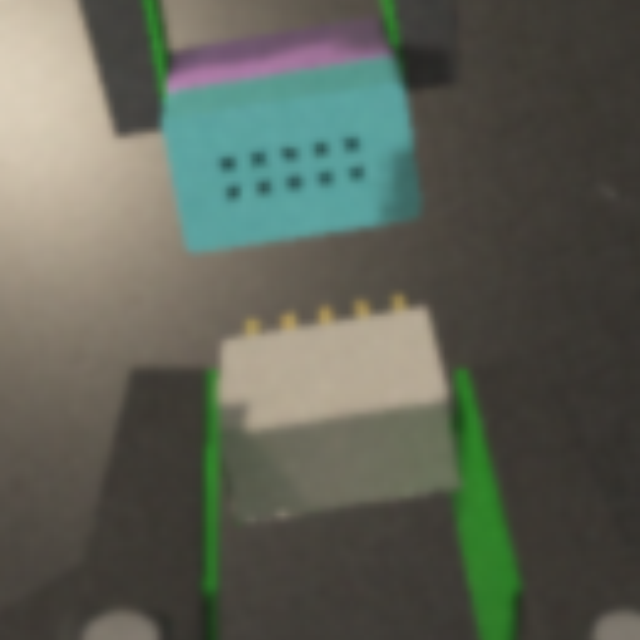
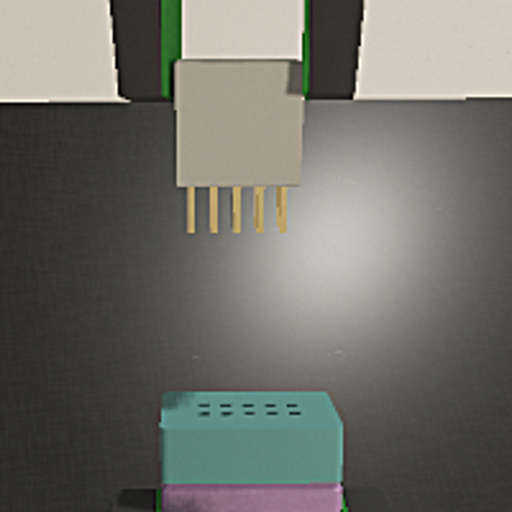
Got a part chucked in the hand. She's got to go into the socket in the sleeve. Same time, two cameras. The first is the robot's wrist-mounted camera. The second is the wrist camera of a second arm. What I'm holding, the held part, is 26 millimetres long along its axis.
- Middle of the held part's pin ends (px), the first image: (328, 330)
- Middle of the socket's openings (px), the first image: (293, 169)
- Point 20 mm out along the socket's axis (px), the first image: (299, 252)
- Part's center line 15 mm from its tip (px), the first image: (334, 400)
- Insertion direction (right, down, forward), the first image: [0.00, -0.27, 0.96]
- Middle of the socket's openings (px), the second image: (248, 409)
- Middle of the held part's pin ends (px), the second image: (236, 229)
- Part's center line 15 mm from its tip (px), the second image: (237, 133)
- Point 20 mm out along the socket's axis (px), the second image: (249, 283)
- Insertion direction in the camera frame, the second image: [0.00, 0.99, 0.16]
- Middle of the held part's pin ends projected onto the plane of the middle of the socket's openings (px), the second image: (235, 399)
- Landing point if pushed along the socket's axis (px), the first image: (315, 204)
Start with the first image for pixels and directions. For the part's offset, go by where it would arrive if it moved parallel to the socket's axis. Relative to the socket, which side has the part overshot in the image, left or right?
Right
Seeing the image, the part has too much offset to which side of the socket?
The right
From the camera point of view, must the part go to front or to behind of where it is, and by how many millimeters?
To front, 5 mm
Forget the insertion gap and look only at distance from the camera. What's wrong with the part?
Too far from the camera.
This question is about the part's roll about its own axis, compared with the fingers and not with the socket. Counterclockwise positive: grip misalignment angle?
+11°
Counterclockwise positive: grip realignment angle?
-11°
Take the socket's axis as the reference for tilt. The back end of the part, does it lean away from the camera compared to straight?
No
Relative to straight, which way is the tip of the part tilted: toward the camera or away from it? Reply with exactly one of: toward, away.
away
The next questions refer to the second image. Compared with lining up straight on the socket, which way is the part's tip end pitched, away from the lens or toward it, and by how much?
Away from the lens, 7°
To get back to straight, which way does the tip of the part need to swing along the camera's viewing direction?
Toward the camera
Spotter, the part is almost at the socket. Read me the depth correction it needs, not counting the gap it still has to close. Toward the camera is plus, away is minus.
+5 mm
